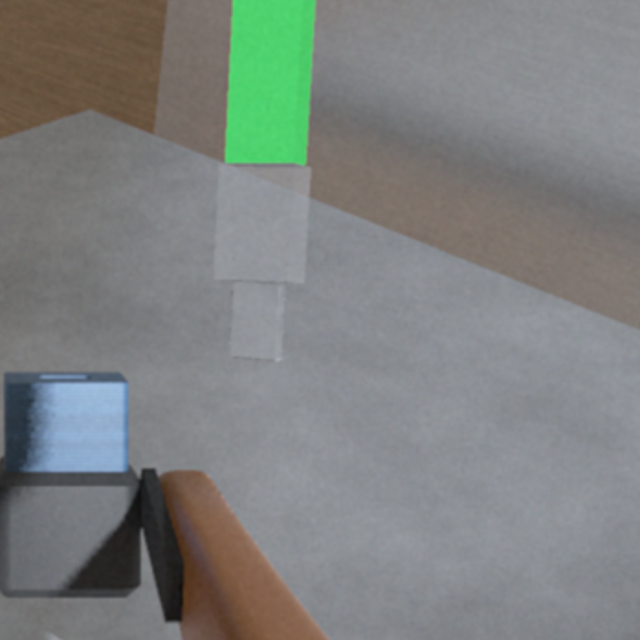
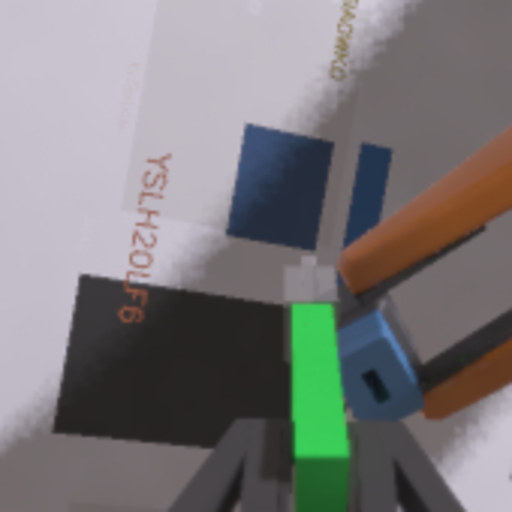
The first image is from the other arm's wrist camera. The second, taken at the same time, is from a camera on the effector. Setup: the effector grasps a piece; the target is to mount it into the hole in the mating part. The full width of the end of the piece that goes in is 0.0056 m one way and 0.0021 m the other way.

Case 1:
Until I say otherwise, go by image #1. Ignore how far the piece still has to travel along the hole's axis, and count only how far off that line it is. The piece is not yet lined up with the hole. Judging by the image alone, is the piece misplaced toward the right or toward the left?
Toward the right
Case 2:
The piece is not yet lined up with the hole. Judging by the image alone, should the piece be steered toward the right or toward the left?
Toward the left
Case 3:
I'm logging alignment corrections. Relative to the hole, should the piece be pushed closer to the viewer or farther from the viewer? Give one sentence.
It should be pushed closer to the viewer.
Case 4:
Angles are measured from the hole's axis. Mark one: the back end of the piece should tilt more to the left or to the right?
left
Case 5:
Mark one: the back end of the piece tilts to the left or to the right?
right
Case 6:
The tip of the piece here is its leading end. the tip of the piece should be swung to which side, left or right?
right
